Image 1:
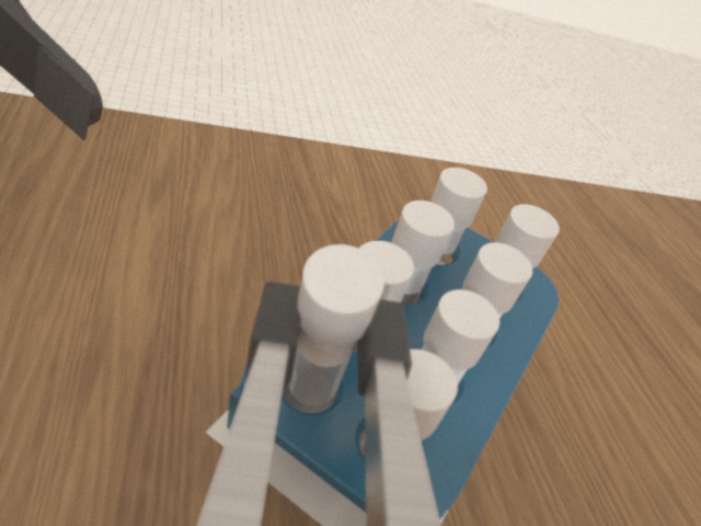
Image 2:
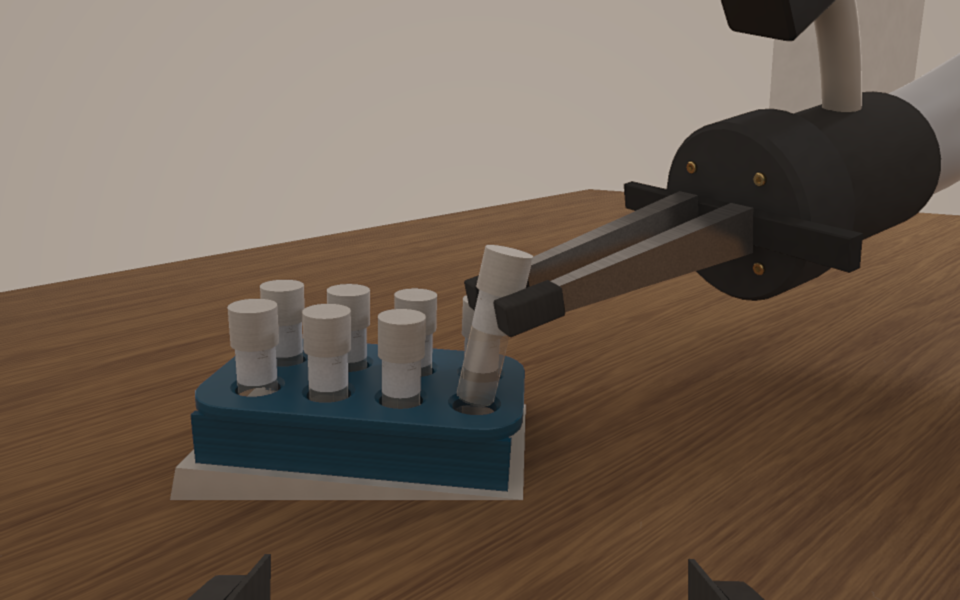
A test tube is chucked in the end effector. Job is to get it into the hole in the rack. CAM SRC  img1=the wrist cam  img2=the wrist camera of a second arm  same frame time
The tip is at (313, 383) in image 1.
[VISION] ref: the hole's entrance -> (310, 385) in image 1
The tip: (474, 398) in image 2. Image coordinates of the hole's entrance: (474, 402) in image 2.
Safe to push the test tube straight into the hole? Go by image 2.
No. Tilt the test tube's back end 10 degrees to the left and 3 degrees toward the viewer, pivoting on its tip. Then push it straight in.

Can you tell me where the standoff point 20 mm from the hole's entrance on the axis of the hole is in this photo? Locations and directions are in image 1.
(322, 342)

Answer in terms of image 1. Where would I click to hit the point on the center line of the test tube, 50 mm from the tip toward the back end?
(340, 289)

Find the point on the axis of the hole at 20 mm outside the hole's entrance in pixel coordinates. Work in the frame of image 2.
(477, 350)

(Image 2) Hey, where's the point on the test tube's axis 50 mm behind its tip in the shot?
(506, 263)

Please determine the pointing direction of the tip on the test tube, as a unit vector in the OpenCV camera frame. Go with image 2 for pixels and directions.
[-0.21, 0.95, 0.23]

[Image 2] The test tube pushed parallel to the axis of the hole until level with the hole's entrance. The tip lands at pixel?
(474, 401)

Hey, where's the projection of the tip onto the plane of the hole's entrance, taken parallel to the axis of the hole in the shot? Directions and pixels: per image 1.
(312, 386)
